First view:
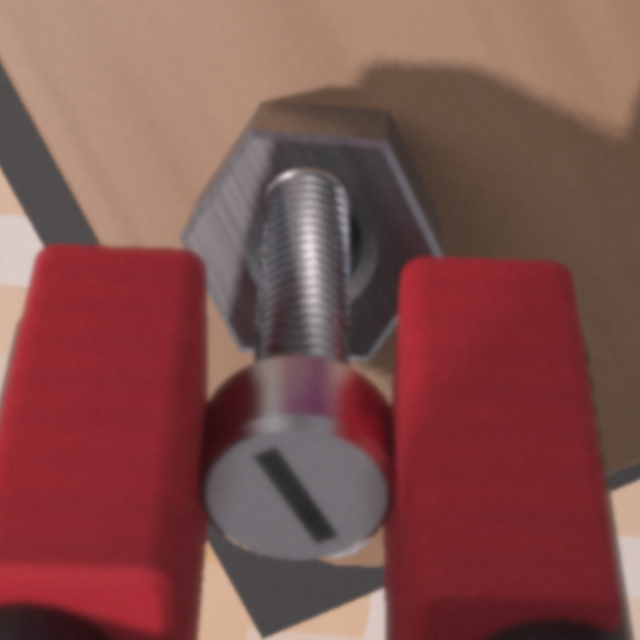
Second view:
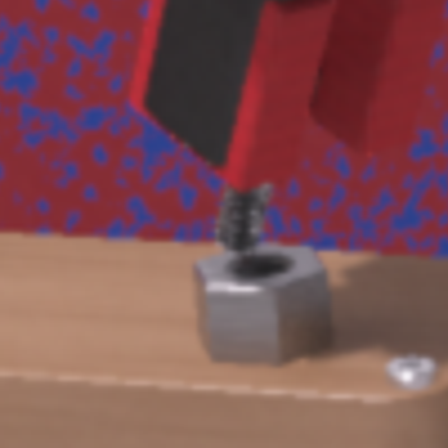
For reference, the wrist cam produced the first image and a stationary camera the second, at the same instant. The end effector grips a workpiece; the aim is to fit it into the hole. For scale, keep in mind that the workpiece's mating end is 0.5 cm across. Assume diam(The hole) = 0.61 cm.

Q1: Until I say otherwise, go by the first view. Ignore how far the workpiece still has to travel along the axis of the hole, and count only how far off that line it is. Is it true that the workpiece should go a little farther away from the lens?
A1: Yes
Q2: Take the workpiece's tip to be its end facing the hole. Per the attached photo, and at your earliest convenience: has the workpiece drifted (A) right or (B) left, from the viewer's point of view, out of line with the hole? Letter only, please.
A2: B
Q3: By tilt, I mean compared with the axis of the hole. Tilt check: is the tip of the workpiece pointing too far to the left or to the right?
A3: left
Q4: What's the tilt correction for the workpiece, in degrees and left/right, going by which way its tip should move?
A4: 6° right
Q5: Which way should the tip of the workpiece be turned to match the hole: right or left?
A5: Right
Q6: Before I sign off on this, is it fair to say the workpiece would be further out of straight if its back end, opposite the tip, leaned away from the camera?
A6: Yes
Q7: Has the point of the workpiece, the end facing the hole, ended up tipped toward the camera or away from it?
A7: Toward the camera
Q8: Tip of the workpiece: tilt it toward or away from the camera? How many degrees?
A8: Away, 20°
